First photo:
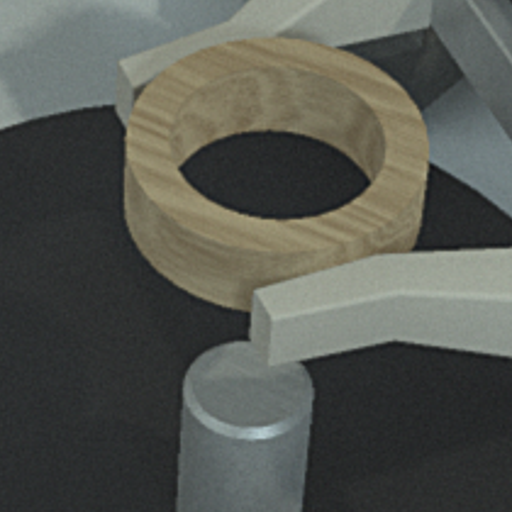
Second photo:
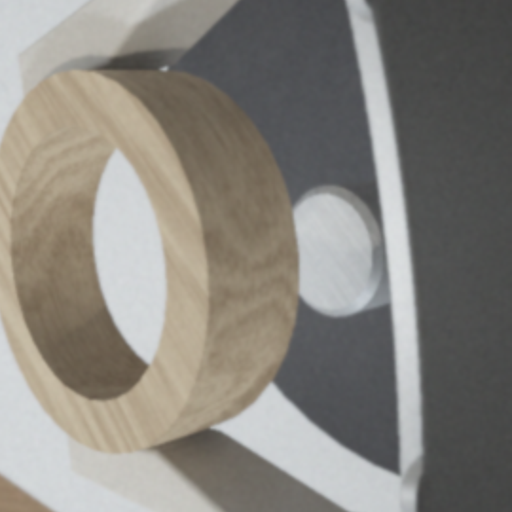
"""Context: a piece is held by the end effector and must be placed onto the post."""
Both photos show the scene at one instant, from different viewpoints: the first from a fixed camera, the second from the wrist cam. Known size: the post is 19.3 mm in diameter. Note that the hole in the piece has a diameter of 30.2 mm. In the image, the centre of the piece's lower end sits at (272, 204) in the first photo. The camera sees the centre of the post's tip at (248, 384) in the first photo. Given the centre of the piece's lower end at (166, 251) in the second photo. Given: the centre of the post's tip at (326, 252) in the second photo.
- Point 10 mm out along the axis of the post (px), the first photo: (252, 339)
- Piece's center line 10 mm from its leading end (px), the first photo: (276, 155)
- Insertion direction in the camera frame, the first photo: [0.00, 0.66, 0.75]
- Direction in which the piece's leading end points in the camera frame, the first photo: [0.00, 0.66, 0.75]
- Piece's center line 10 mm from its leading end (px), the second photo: (97, 262)
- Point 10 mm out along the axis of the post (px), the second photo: (281, 260)
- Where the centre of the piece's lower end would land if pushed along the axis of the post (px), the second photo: (341, 223)
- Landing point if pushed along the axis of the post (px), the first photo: (259, 359)
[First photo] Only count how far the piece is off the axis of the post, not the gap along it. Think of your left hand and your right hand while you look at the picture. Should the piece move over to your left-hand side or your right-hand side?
It should move over to the left-hand side.
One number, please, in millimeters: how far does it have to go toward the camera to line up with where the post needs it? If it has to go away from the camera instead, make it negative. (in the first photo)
+5.1 mm
